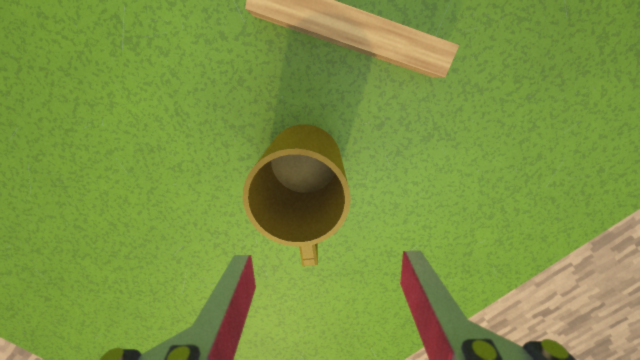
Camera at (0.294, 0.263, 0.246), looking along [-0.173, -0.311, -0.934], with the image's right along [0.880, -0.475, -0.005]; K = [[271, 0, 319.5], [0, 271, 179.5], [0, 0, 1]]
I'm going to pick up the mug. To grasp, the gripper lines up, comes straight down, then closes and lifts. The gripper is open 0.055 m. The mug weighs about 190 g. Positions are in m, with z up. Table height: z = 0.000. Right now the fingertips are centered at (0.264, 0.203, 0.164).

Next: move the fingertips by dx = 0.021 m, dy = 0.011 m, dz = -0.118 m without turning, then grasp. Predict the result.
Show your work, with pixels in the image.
Open fingertips: (306, 145) and (379, 142)
Their height above the table: 0.046 m
Way in: a finger hits the mug at (301, 149).
Answer: A finger hits the mug on the way in.
